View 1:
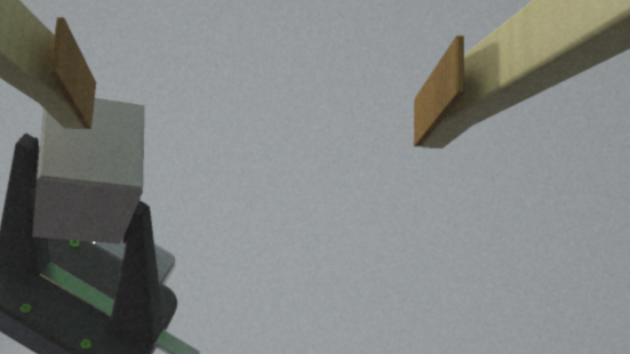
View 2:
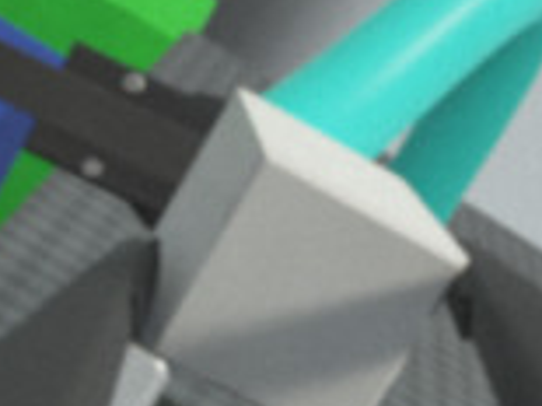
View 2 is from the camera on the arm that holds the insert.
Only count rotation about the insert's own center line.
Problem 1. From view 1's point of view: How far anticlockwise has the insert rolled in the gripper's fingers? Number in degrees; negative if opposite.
31
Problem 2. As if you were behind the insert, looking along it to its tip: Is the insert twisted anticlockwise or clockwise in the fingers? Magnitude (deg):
clockwise, 31°
